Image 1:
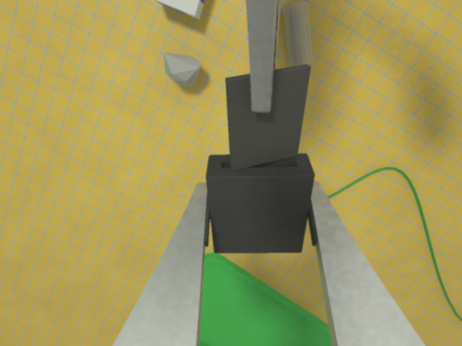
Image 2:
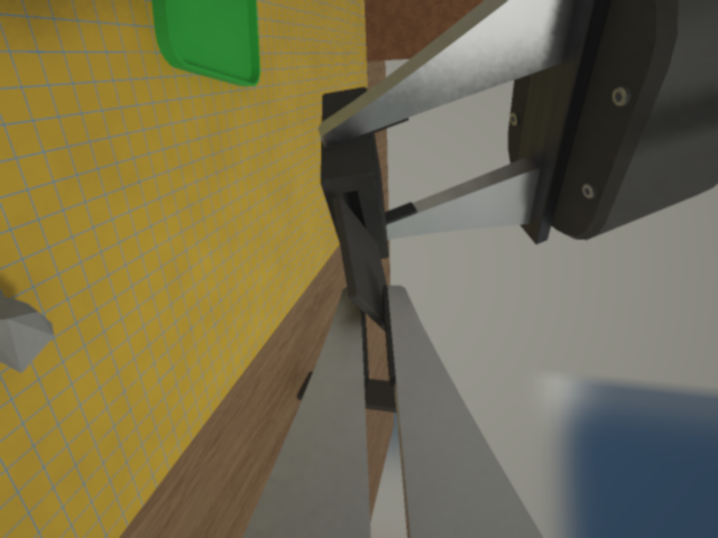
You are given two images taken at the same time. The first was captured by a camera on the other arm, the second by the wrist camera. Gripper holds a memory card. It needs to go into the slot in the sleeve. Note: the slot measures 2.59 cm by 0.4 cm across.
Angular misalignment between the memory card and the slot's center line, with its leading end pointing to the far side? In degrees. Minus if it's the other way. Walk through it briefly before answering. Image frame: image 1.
If it were straight, the memory card would be seen about 56° from end-on
It's seen about 49° from end-on
Its tail end leans 56 - 49 = 7° to the near side, so its leading end points to the far side
So: 7
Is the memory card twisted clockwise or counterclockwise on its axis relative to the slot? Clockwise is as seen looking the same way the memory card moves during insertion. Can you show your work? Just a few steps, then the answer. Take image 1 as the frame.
Across its leading end, its midline runs from (231,169) to (296,154)
Matched to the slot, that would run from (229,162) to (299,160)
So it's rolled about 17° counterclockwise
So: counterclockwise
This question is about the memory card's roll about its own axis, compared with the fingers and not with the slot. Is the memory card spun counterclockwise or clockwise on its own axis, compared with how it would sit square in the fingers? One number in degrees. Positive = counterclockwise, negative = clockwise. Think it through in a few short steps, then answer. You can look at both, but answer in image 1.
Across its leading end, its midline runs from (231,169) to (296,154)
Square in the fingers, that would run from (230,158) to (299,164)
So it's rolled about 27° counterclockwise
So: 27
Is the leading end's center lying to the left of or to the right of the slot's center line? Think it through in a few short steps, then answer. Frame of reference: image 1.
Leading end at (264,161), slot at (258,164)
Gap along the axis ≈ 0.9 mm
Pushed straight in, it lands at (264,163)
Its miss has a component of 5.5 px right
Scale that way ≈ 2.9 px/mm
Offset = 5.5 / 2.9 = 1.9 mm
So: right
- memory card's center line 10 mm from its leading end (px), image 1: (265,138)
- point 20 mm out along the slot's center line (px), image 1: (260,110)
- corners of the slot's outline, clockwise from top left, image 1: (221,161), (295,160), (297,166), (221,168)
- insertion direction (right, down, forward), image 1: [0.03, 0.81, 0.59]
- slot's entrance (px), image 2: (358,224)
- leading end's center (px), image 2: (356,222)
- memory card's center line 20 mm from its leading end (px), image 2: (367,278)
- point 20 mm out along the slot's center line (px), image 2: (360,281)
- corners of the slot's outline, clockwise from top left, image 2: (342,192), (357,190), (371,250), (358,252)
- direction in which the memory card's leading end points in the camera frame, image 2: [-0.15, -0.78, 0.60]
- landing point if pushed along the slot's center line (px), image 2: (356,219)
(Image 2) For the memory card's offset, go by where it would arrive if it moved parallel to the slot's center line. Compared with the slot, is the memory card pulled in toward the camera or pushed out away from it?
Pulled in
